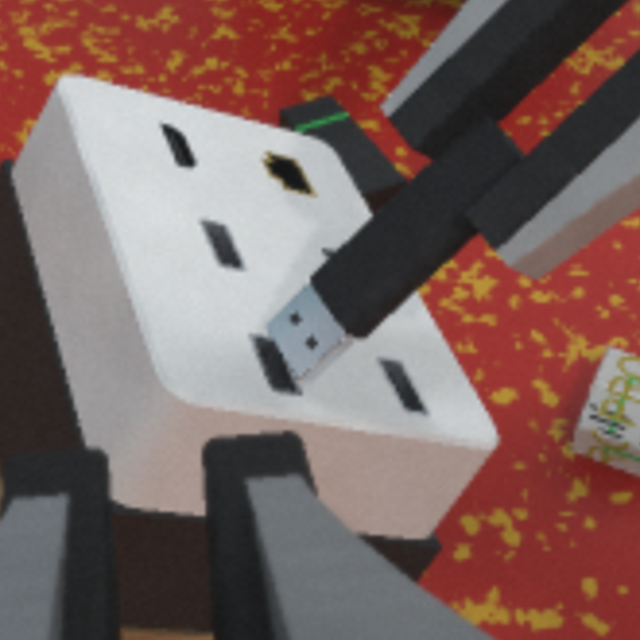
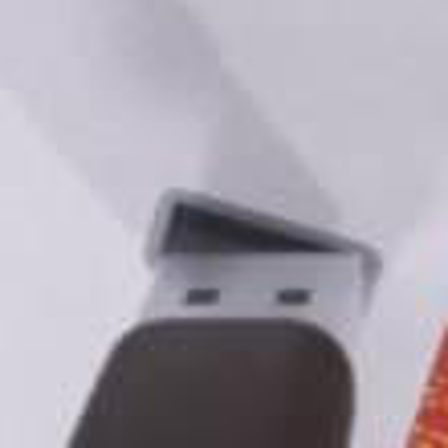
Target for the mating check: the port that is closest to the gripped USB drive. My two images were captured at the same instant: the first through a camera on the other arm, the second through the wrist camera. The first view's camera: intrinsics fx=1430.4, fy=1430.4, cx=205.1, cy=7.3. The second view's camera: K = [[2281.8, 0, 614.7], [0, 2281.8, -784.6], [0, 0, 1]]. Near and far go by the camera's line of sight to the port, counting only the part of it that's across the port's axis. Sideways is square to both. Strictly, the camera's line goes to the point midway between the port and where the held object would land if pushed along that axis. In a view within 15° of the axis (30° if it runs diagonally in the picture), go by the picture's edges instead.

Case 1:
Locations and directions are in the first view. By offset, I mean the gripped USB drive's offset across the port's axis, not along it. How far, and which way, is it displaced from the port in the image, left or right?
1 mm right
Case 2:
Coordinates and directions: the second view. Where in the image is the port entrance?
(262, 259)
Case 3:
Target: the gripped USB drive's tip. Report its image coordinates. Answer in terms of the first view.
(287, 354)
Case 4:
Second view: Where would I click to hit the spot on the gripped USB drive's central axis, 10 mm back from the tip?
(235, 374)
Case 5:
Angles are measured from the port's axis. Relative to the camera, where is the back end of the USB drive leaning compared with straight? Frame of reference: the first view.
Away from the camera
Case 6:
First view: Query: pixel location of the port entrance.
(274, 363)
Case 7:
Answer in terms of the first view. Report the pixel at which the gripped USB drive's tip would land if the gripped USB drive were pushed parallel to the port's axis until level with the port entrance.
(278, 366)
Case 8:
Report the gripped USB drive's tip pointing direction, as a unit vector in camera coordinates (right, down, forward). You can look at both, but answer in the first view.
[-0.68, 0.70, 0.20]
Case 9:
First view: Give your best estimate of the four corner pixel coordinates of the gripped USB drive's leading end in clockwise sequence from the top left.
(262, 325), (276, 329), (311, 383), (298, 380)
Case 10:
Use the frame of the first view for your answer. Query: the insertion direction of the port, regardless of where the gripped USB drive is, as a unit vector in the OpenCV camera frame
[-0.45, 0.81, 0.37]
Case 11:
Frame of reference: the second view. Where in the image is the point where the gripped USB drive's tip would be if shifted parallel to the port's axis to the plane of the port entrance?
(273, 253)
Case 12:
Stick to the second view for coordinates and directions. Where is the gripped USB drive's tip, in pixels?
(263, 289)
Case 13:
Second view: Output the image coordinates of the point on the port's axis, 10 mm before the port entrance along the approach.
(222, 387)
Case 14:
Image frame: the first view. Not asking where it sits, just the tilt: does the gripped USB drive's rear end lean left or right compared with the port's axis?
Right
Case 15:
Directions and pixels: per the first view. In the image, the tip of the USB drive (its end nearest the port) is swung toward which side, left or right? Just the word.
left
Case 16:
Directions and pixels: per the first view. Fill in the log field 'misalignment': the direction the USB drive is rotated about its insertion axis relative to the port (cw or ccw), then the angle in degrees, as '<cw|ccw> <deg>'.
ccw 17
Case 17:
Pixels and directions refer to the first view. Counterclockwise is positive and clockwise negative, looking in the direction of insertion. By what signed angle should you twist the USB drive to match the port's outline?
-17°
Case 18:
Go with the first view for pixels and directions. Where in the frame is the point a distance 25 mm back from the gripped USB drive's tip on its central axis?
(390, 257)
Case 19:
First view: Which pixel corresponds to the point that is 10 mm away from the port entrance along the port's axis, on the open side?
(302, 321)
